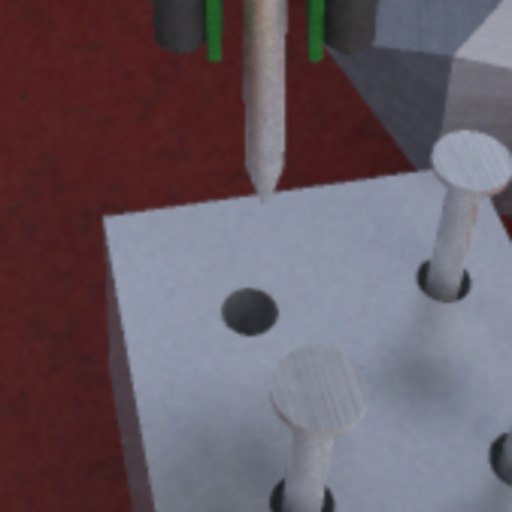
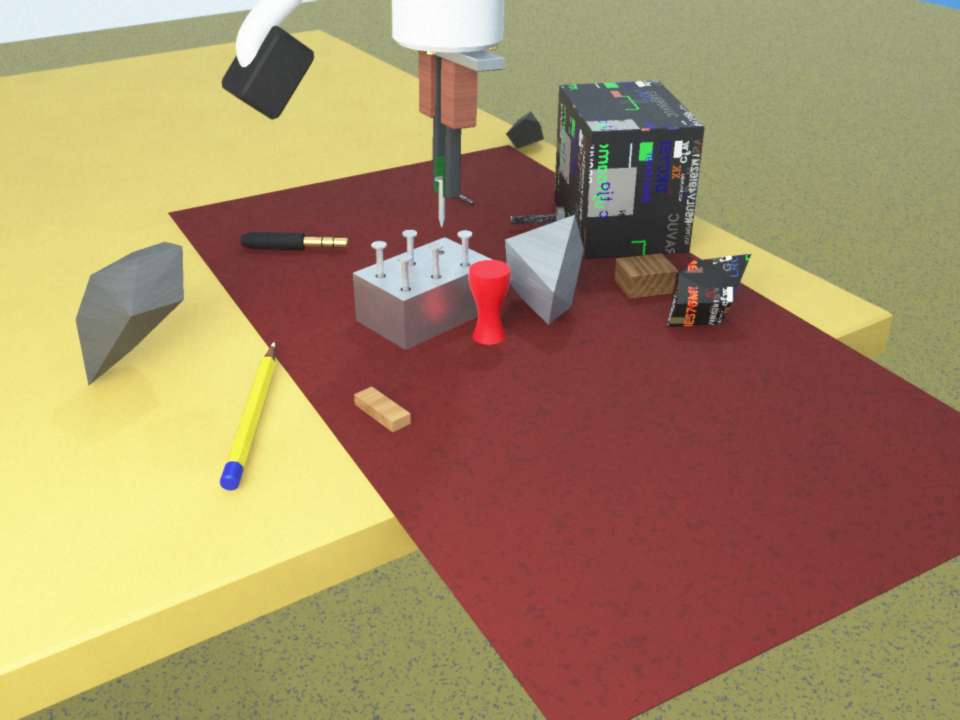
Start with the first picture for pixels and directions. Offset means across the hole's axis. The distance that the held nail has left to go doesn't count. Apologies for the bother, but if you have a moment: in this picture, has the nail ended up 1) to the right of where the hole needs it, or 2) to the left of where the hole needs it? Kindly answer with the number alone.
1

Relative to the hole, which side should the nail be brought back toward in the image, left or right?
Left

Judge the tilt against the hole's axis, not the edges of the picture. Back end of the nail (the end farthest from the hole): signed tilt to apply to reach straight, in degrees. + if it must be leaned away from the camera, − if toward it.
-3.2°

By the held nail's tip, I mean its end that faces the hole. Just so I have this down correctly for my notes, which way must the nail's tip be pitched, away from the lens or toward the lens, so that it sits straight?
Away

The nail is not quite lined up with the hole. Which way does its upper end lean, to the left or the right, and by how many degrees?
To the left, 3.5°

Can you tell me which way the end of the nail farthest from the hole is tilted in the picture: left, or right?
Left

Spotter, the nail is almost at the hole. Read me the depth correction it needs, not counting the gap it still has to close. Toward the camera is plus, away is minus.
+1 mm
